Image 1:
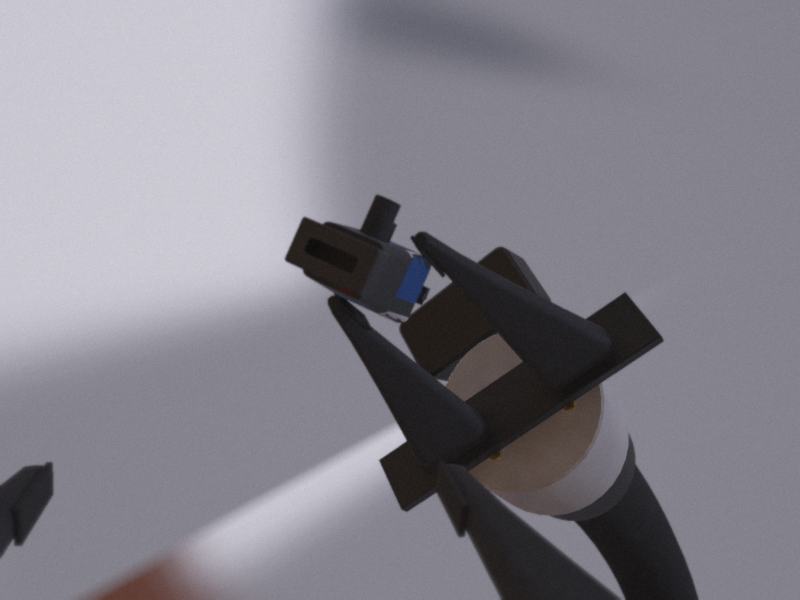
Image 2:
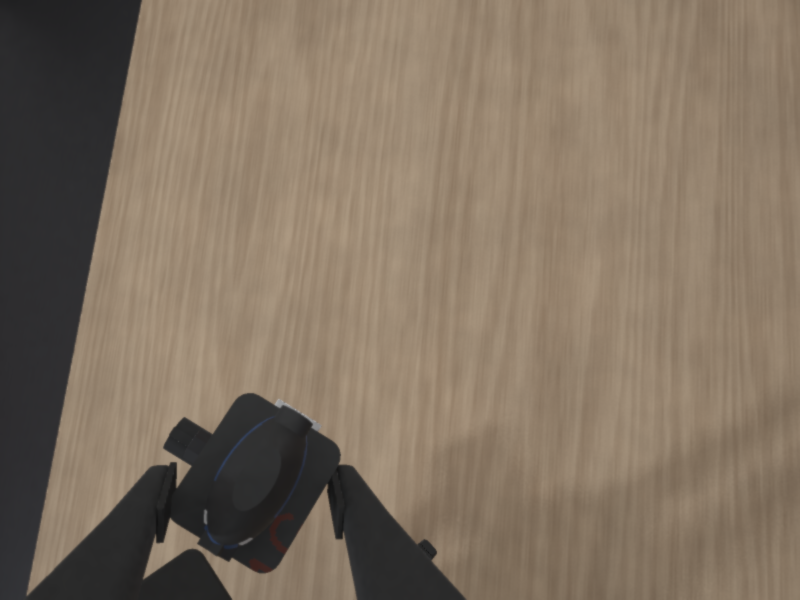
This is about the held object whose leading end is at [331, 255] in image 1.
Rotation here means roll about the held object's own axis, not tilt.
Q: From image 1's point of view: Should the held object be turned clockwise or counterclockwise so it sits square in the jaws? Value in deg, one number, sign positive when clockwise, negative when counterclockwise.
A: 31
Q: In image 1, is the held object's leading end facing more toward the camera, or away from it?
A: Toward
